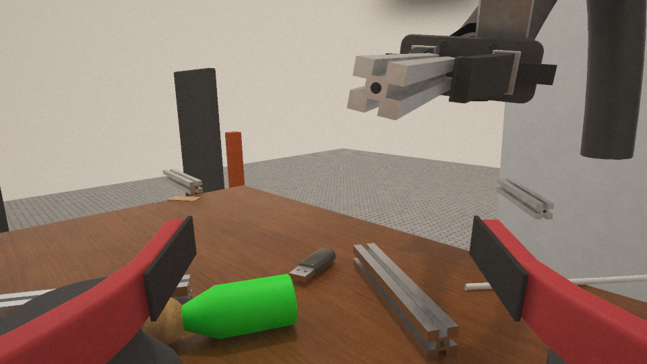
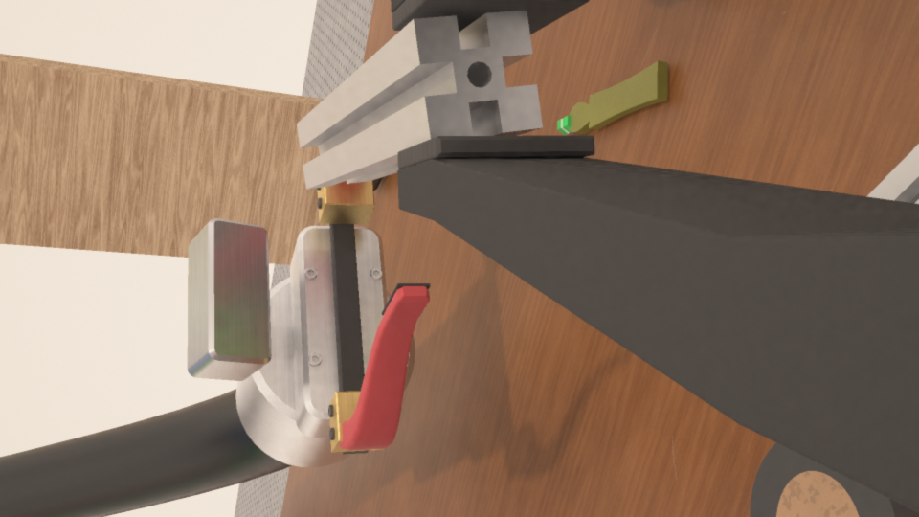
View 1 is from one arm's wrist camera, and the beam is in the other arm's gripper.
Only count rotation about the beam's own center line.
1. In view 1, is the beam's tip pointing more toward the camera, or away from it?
toward
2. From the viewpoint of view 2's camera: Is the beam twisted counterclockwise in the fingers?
yes
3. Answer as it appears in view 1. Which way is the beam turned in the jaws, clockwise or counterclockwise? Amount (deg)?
6.2° clockwise
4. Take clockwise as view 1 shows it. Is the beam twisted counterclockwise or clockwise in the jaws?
clockwise
